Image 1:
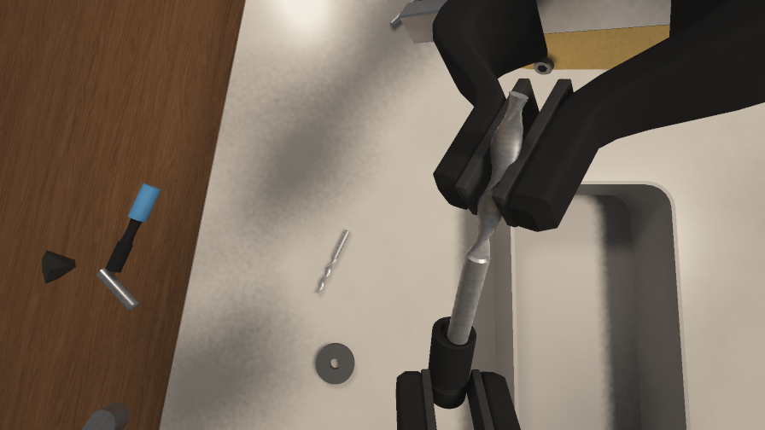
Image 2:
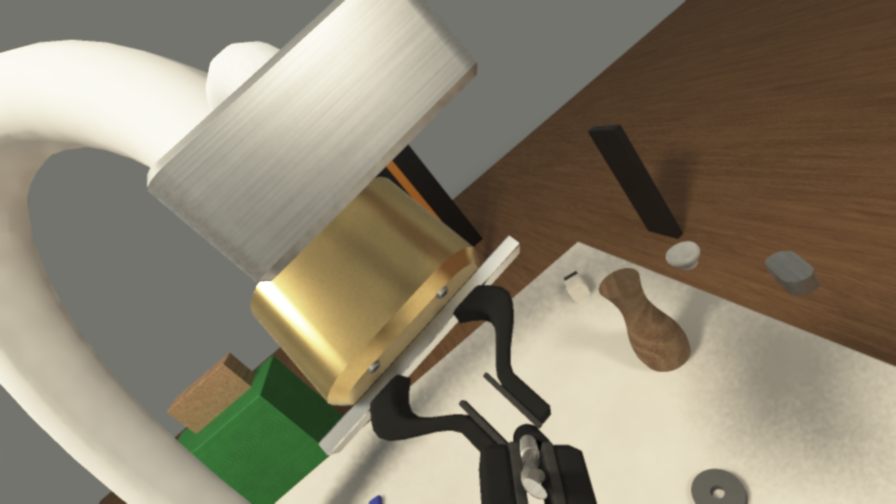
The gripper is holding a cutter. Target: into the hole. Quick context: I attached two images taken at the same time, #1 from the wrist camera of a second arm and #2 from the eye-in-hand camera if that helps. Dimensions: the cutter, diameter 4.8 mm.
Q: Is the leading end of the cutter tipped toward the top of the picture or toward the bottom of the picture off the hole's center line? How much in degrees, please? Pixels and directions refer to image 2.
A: 1° down

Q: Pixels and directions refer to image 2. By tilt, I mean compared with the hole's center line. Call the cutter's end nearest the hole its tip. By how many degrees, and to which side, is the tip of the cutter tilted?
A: 5° to the right

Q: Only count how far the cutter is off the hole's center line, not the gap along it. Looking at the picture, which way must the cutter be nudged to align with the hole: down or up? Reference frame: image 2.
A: Down

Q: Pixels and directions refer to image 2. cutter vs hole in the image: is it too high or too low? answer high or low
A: high

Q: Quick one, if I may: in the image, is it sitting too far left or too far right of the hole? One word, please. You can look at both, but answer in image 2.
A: left

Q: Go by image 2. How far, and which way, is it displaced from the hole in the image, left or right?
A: 2.4 mm left
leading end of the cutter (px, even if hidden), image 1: (457, 337)
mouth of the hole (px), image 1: (454, 330)
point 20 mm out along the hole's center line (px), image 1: (464, 262)
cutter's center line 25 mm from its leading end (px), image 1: (478, 252)
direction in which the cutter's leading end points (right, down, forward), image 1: [-0.05, 0.84, 0.53]
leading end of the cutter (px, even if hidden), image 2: (527, 443)
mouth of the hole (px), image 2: (536, 451)
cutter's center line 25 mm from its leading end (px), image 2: (530, 458)
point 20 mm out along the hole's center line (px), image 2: (546, 465)
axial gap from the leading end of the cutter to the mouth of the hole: 1.4 mm
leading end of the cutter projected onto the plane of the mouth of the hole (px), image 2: (527, 442)
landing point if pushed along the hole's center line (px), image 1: (456, 341)

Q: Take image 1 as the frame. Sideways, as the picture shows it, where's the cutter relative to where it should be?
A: Too far right

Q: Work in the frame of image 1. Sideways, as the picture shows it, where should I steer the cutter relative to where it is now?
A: Further left

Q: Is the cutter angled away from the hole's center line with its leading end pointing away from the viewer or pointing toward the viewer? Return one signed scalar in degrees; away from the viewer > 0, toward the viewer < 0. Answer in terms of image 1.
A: 3

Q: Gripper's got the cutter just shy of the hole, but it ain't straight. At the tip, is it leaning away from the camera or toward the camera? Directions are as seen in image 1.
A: Away
